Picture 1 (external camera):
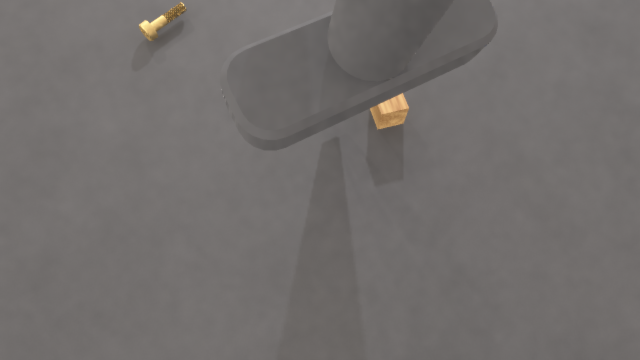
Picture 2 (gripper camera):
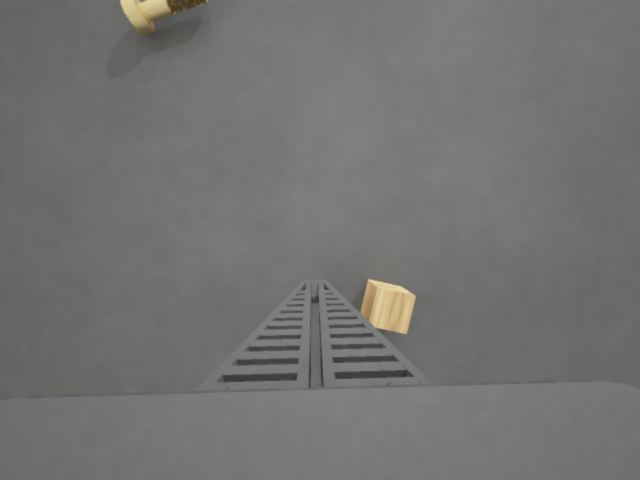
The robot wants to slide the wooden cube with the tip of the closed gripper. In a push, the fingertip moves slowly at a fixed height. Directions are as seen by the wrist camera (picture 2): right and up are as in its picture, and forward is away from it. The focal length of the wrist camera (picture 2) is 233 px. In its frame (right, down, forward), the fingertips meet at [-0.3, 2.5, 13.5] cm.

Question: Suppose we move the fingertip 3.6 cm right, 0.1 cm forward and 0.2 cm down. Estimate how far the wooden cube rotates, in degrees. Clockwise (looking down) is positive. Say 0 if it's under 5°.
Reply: 28

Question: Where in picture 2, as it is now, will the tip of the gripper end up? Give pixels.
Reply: [377, 286]

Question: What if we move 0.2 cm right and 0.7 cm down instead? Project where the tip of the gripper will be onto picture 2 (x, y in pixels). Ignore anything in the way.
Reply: [318, 295]

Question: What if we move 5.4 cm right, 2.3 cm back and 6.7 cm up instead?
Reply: [425, 151]

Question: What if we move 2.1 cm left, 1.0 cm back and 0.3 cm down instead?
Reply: [274, 290]

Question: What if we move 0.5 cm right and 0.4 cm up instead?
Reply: [323, 275]
